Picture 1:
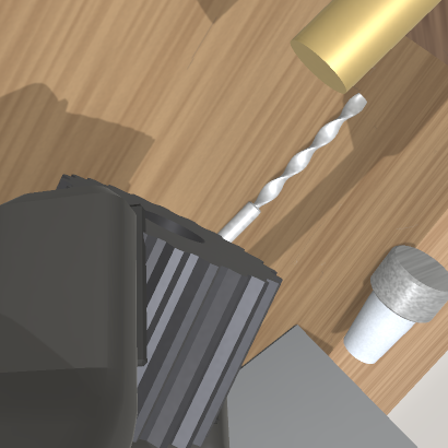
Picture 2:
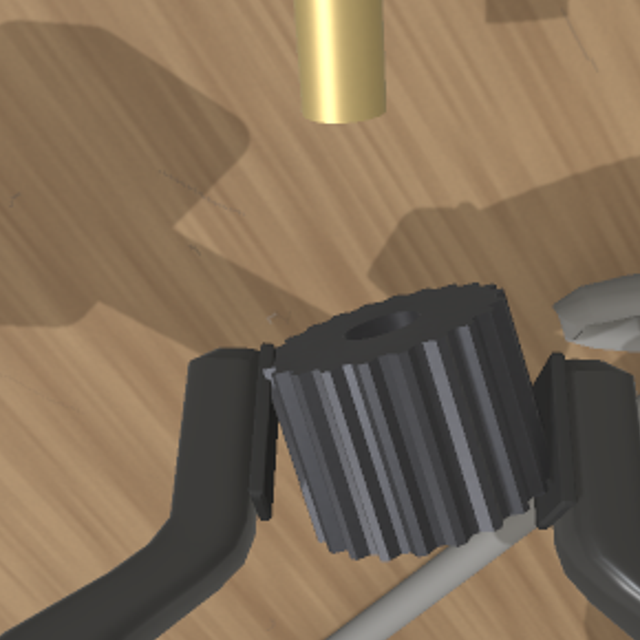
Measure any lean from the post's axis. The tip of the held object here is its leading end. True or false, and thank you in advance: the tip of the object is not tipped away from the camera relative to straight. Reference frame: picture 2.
False
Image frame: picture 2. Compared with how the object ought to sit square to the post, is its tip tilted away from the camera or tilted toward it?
Away from the camera
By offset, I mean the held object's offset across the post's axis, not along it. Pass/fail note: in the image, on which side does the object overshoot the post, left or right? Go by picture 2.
Right
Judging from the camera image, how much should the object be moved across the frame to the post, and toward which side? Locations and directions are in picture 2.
2.8 mm toward the left
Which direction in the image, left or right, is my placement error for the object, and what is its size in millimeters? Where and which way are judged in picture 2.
Right, 2.8 mm
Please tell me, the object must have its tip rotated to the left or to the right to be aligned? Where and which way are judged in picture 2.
To the right.
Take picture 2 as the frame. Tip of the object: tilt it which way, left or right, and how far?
14° to the right
